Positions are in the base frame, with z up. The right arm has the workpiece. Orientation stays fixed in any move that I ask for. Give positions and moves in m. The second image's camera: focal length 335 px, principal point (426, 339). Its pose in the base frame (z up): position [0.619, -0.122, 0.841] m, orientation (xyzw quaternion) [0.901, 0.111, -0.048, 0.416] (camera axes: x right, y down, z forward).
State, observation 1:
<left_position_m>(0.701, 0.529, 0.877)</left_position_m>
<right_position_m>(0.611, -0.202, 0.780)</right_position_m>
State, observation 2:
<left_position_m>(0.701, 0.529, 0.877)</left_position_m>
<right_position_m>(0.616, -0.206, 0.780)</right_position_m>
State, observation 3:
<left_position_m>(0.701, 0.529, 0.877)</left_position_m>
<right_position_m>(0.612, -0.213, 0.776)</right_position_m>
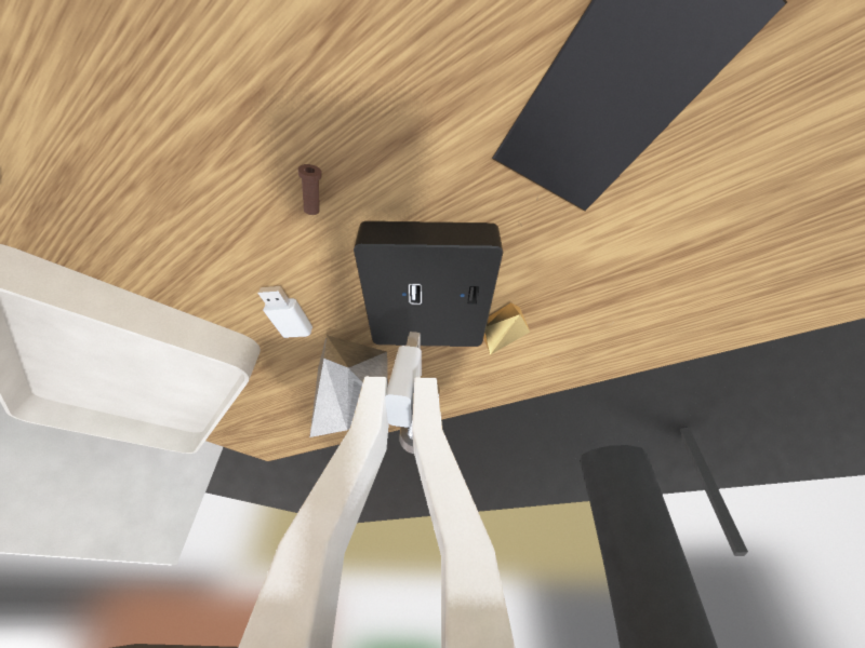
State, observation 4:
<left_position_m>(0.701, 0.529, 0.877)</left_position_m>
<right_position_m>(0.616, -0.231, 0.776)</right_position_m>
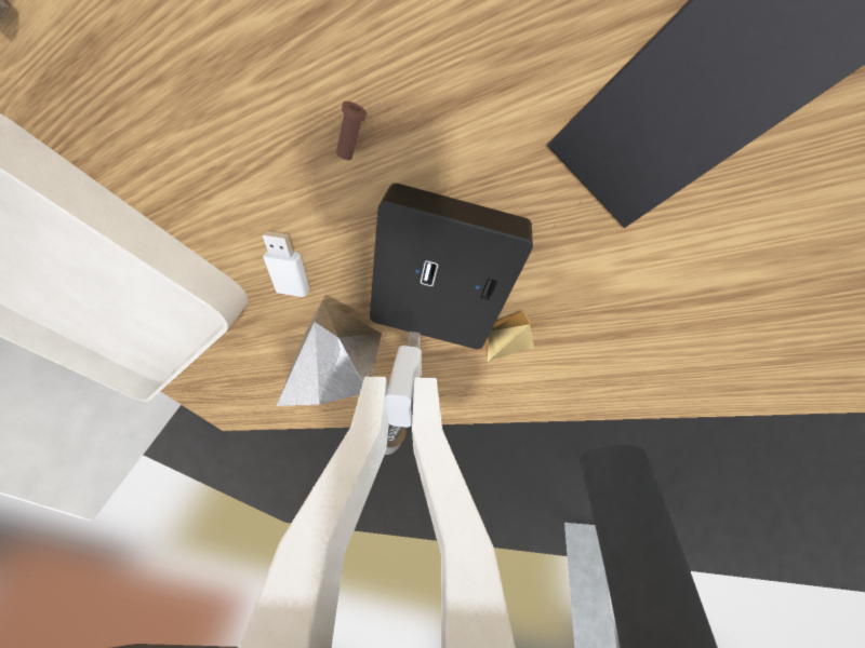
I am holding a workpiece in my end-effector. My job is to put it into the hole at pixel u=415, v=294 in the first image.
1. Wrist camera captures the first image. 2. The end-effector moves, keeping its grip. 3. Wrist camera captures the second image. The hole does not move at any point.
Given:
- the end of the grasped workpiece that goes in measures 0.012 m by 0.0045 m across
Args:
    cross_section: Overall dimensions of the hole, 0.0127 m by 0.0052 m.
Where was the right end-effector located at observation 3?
(0.612, -0.213, 0.776)
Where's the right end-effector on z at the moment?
0.776 m
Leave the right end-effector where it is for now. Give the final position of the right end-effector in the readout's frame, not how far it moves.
(0.616, -0.231, 0.776)
